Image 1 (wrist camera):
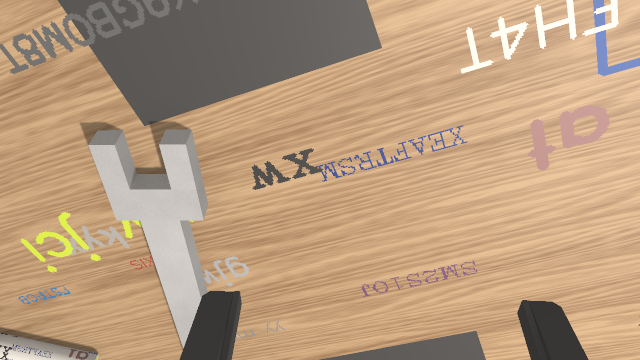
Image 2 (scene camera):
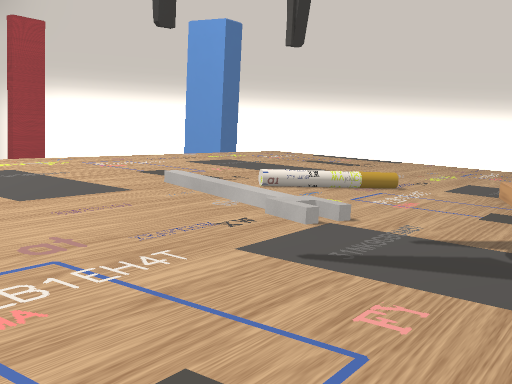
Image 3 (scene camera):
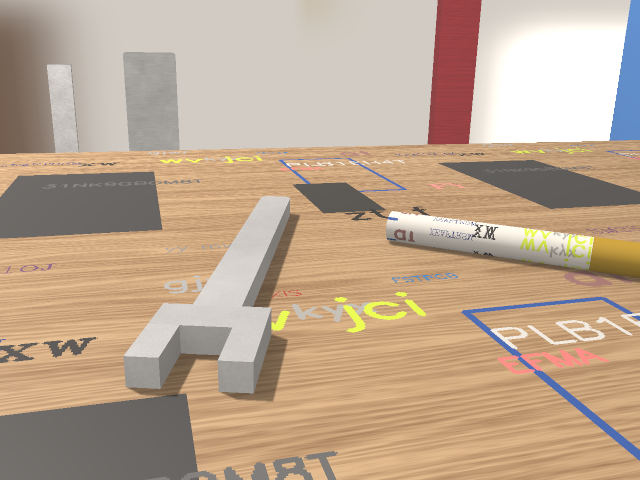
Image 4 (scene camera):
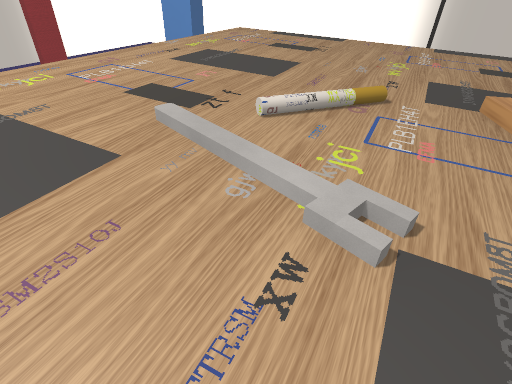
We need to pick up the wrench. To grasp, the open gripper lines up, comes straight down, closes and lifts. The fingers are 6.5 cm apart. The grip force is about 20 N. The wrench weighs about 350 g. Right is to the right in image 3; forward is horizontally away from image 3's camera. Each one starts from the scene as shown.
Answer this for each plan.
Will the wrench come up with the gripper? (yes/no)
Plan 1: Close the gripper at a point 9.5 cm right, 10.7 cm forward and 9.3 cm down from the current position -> yes
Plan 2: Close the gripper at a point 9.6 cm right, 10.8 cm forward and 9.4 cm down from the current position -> yes
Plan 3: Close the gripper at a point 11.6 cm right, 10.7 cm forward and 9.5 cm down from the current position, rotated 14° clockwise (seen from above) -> yes
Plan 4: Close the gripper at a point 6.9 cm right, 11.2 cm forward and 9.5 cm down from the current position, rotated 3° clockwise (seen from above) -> no
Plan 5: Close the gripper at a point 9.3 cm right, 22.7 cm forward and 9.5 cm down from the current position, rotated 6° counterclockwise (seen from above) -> no
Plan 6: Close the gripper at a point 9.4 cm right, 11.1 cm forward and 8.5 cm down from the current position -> no
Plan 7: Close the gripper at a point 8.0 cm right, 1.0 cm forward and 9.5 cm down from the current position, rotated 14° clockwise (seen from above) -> no
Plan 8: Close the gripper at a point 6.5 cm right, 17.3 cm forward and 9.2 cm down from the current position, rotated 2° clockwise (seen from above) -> no
